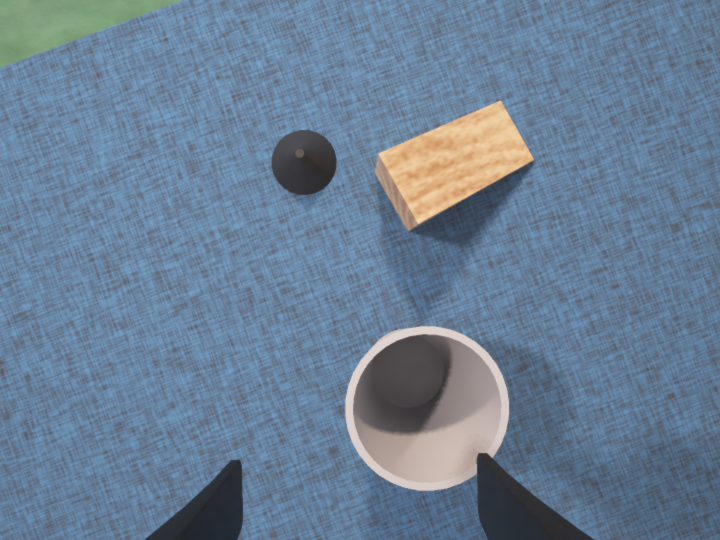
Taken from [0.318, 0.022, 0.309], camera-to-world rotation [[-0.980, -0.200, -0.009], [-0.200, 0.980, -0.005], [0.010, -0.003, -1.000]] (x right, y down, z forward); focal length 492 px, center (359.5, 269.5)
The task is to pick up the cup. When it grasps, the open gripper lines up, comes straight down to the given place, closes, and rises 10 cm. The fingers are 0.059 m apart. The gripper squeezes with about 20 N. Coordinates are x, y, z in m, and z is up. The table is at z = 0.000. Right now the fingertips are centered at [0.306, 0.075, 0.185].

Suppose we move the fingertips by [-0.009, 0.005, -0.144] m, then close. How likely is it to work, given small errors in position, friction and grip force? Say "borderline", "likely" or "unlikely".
likely
